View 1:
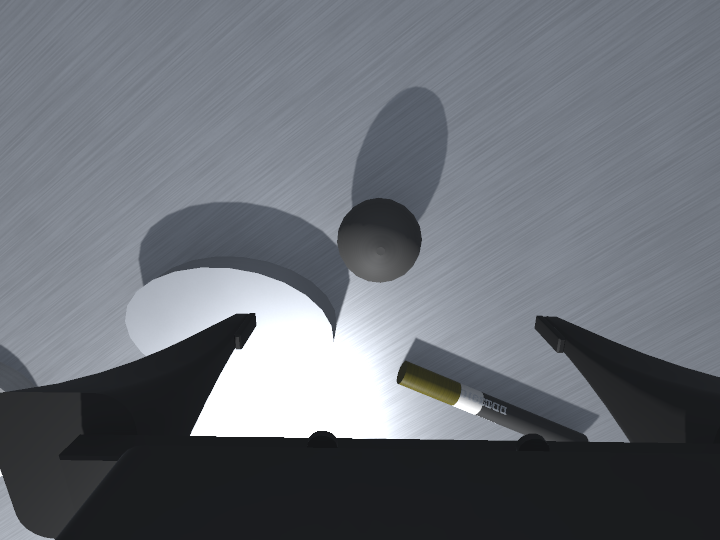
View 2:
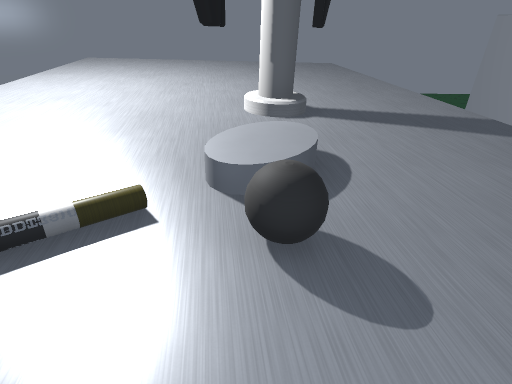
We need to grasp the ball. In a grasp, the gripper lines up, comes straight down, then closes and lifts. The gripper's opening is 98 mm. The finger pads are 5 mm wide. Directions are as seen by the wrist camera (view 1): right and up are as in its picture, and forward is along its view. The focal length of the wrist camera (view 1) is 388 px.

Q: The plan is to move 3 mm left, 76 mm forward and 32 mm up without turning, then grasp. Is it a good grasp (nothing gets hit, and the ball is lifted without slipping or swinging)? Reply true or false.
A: true

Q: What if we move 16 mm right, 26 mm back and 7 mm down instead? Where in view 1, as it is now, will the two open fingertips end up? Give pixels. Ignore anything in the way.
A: (289, 354) and (633, 358)

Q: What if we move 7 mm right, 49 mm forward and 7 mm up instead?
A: (298, 292) and (503, 293)
